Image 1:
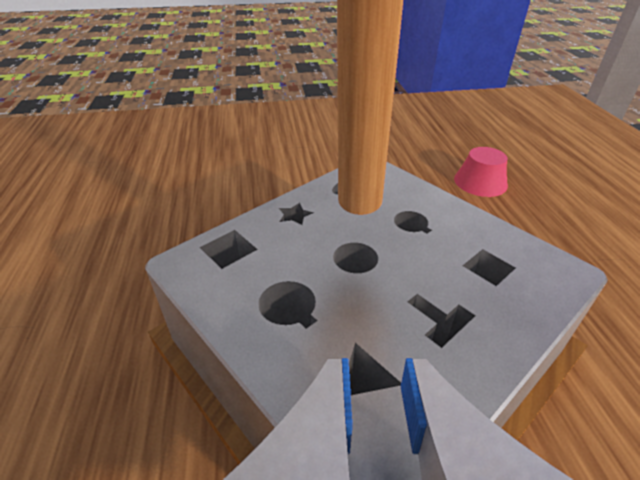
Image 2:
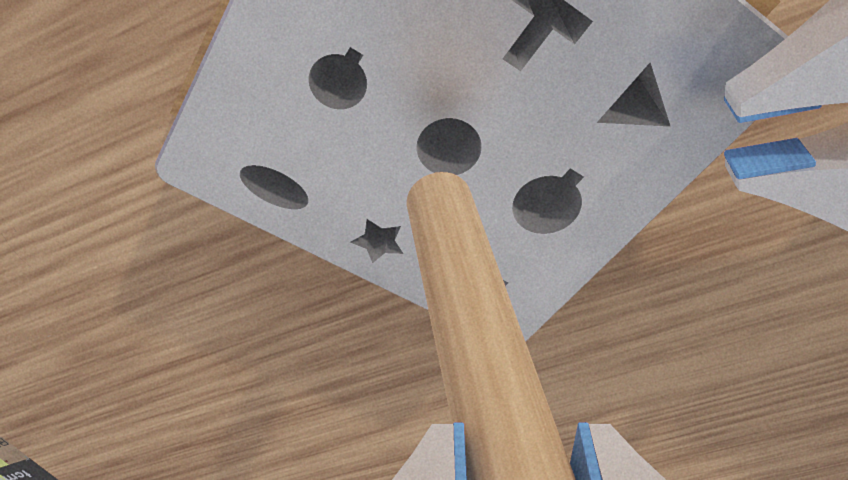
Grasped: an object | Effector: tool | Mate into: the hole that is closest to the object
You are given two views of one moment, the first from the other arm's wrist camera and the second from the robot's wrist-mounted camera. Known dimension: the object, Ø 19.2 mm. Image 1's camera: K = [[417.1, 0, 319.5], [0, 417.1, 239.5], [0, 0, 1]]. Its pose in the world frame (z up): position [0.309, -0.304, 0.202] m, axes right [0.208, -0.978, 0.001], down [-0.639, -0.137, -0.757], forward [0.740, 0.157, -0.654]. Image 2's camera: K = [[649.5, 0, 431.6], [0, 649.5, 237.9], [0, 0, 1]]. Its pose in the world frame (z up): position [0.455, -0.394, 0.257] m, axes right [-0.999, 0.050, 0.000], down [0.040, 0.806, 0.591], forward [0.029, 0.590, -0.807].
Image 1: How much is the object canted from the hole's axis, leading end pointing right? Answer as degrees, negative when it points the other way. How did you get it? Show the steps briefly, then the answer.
Leading end at x=360, y=202
50 mm back along its center line: x=365, y=98
If it were straight, that would be at x=368, y=89
The difference has a component of 3.1 px left
At about 2.83 px/mm, that's 3.1 / 2.83 = 1.1 mm
Its tail end leans asin(1.1 / 50) = 1° that way, so its leading end points right
Answer: 1

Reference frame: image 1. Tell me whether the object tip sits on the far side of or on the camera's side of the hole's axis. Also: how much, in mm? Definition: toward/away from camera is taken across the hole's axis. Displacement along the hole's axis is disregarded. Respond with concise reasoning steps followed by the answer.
Image 1: leading end at x=360, y=202, hole at x=355, y=257
Image 2: leading end at x=437, y=196, hole at x=449, y=147
Let g be the gap along the axis, d the offset away from image 1's camera, and s the offset to the right in image 1
s ≈ 0.0 mm
In image 1 it looks 24.1 mm out along the axis: 0.73 g + 0.68 d = 24.1
In image 2 it looks -3.9 mm across the axis (right is positive): -1.0 d - 0.09 s = -3.9
Solving: g = 29.4 mm, d = 3.9 mm
Answer: 3.9 mm to the far side

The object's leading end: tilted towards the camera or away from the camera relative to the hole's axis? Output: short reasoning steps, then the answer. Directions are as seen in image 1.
If it were straight, the object would be seen about 55° from end-on
It's seen about 46° from end-on
Its tail end leans 55 - 46 = 9° towards the camera, so its leading end points away from the camera
Answer: away

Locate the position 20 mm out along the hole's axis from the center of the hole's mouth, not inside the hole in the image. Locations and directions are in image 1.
x=358, y=224

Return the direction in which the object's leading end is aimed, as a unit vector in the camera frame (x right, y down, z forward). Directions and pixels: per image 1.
[0.04, 0.66, 0.75]

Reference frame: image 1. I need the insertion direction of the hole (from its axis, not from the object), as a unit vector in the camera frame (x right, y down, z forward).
[0.00, 0.76, 0.65]

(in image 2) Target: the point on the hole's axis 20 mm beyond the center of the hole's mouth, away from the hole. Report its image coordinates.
x=450, y=179

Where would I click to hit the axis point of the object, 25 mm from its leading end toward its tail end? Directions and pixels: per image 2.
x=452, y=247

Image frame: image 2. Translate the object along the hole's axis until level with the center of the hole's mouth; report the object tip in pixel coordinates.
x=437, y=149

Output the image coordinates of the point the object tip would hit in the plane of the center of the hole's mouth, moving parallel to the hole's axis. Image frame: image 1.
x=356, y=251
